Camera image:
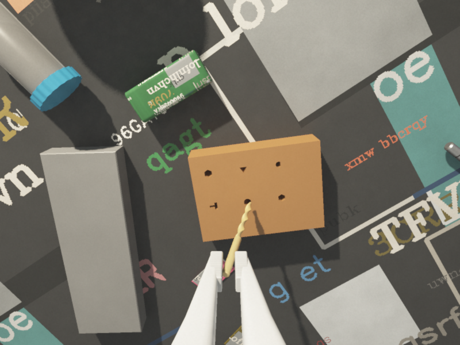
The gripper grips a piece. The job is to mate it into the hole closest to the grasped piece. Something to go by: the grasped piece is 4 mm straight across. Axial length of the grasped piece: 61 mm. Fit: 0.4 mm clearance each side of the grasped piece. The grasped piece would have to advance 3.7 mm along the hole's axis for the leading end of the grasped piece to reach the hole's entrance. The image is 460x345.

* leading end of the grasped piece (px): (249, 204)
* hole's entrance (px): (247, 202)
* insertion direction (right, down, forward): [0.00, -0.31, 0.95]
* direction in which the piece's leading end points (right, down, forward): [0.25, -0.48, 0.84]
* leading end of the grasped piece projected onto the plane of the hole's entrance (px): (249, 202)
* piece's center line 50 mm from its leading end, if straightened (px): (256, 244)
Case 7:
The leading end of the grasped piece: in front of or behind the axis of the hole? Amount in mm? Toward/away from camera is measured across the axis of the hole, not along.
behind, 0.3 mm
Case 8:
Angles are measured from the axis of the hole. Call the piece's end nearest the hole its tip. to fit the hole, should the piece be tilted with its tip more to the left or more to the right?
left
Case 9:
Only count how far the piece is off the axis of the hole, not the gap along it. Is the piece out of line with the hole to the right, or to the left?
right
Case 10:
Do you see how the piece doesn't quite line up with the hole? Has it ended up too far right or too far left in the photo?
It's ended up too far right.
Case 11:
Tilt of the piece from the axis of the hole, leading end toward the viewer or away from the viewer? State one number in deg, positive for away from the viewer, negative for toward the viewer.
-9
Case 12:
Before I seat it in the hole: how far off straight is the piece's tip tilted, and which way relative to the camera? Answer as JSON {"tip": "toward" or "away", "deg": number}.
{"tip": "toward", "deg": 9}
